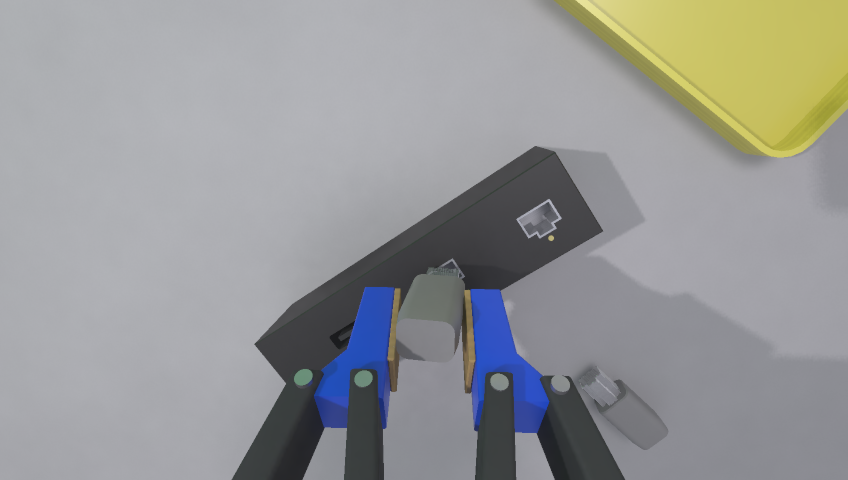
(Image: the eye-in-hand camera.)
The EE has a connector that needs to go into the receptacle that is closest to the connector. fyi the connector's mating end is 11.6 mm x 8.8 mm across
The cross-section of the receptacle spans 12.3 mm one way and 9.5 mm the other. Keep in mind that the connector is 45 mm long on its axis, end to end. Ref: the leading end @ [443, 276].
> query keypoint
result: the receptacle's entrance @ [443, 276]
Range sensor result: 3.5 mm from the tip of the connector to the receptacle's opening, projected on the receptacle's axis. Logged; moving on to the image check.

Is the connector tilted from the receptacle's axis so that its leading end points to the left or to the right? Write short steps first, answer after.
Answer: Leading end at [443, 276]
30 mm back along its center line: [432, 314]
If it were straight, that would be at [439, 310]
The difference has a component of 6.6 px to the left
At about 3.22 px/mm, that's 6.6 / 3.22 = 2.0 mm
Its rear end leans asin(2.0 / 30) = 4° that way, so its leading end points to the right
Answer: Right
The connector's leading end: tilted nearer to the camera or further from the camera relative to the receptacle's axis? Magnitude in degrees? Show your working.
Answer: If it were straight, the connector would be seen about 20° from end-on
It's seen about 24° from end-on
Its rear end leans 24 - 20 = 4° further from the camera, so its leading end points nearer to the camera
Answer: 4 degrees nearer
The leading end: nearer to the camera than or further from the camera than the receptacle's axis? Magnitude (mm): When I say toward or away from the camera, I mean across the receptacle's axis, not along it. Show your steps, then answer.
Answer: Leading end at [443, 276], receptacle at [443, 276]
Gap along the axis ≈ 3.5 mm
Pushed straight in, it lands at [444, 273]
Its miss has a component of 3.5 px nearer to the camera
Scale that way ≈ 2.43 px/mm
Offset = 3.5 / 2.43 = 1.4 mm
Answer: 1.4 mm nearer
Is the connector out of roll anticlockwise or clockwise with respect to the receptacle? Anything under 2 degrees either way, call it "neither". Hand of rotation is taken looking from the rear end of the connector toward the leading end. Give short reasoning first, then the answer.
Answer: Across its leading end, its midline runs from [428, 275] to [459, 277]
Matched to the receptacle, that would run from [431, 283] to [456, 268]
So it's rolled about 35° clockwise
Answer: Clockwise
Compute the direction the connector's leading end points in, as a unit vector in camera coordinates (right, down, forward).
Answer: [0.16, -0.30, 0.94]
